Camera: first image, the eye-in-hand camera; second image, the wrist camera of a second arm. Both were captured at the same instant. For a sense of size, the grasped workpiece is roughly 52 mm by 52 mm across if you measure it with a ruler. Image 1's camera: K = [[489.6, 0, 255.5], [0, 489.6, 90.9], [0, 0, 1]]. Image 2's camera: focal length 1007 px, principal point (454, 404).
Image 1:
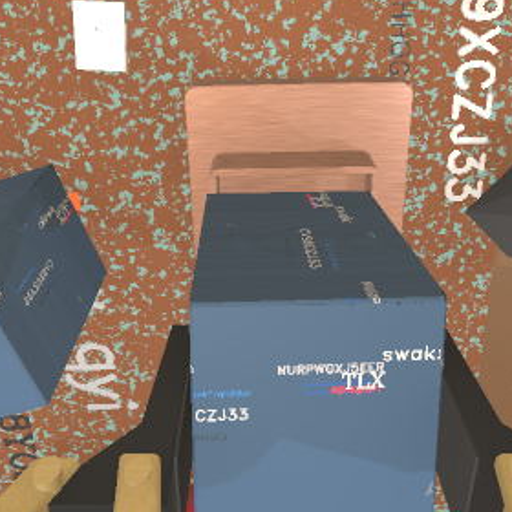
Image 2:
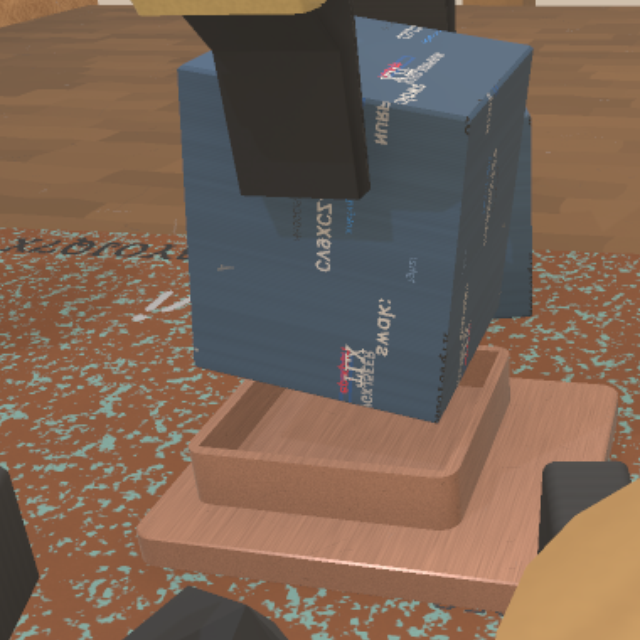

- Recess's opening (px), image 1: (294, 242)
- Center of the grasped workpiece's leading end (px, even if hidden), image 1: (287, 266)
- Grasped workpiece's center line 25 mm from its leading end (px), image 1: (296, 312)
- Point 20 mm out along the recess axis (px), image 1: (298, 279)
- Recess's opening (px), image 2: (359, 395)
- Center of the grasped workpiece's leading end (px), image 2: (358, 336)
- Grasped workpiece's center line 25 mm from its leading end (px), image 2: (362, 232)
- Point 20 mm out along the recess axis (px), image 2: (351, 314)
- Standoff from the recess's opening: 13.2 mm
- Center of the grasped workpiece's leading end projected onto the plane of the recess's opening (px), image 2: (363, 388)
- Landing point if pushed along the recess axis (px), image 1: (285, 242)

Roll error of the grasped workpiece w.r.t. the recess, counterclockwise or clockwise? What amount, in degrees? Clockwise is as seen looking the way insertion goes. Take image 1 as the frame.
Clockwise, 1.2°

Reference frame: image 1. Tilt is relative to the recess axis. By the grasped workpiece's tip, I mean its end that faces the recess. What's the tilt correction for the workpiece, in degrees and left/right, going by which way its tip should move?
3.2° right

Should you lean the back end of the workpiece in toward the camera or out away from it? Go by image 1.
away

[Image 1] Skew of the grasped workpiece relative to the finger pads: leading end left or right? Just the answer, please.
Left

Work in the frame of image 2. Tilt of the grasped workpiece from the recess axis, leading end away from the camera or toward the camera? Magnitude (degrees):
Away, 5.5°
